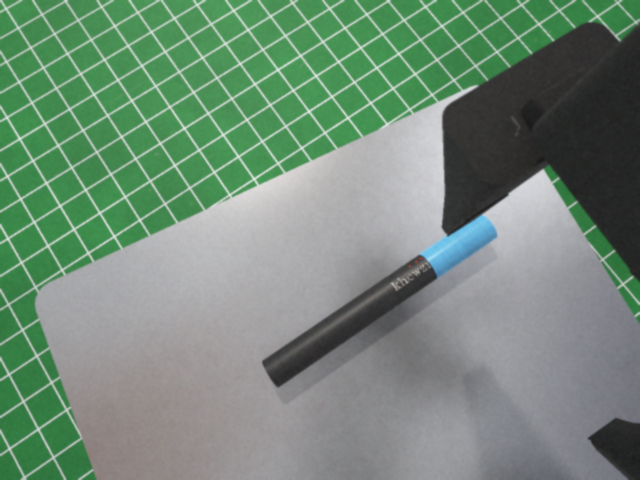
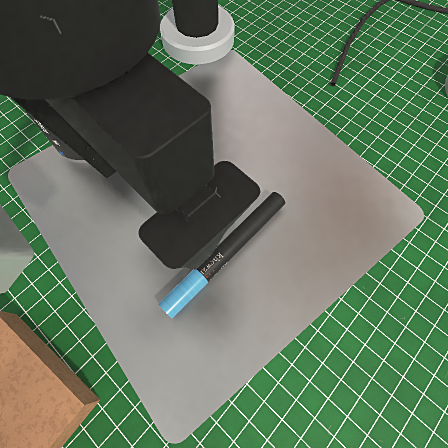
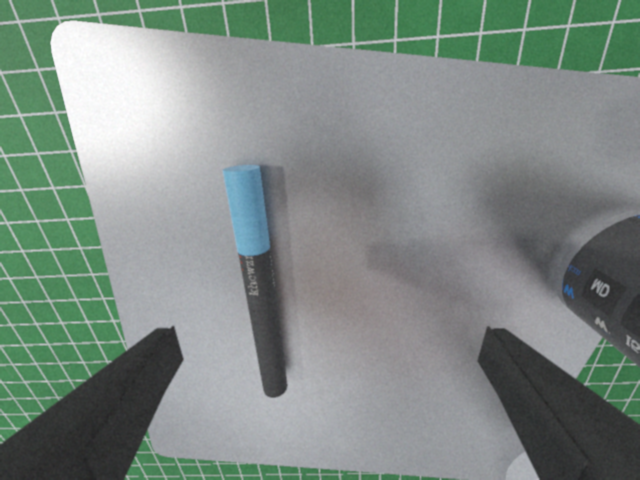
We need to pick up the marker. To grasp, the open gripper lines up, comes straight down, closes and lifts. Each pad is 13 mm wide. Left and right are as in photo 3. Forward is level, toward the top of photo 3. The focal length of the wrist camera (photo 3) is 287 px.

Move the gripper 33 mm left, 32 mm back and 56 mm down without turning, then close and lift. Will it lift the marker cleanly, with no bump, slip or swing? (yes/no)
no
